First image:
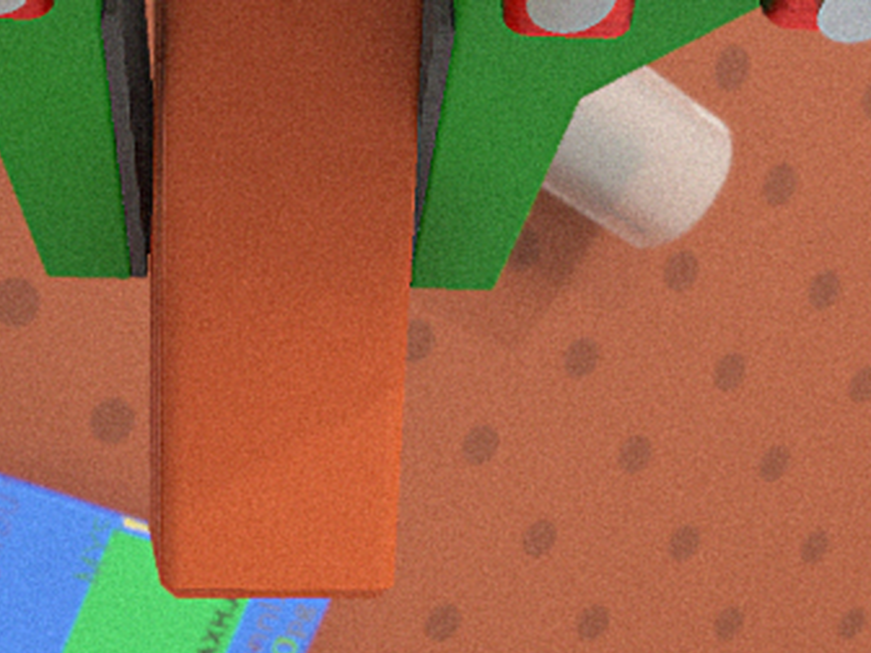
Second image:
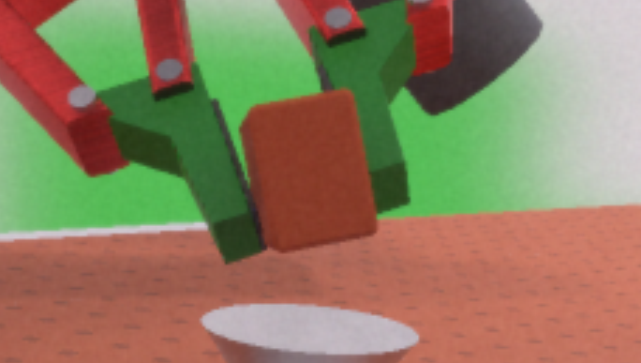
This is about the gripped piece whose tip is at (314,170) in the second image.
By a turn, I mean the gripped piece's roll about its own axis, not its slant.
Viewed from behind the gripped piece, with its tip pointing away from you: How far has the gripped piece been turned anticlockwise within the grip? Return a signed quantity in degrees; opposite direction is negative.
7.2
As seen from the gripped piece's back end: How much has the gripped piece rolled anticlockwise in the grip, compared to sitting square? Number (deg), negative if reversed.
7.2
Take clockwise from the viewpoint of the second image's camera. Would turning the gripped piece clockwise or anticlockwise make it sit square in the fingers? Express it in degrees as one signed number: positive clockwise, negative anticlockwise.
-7.2
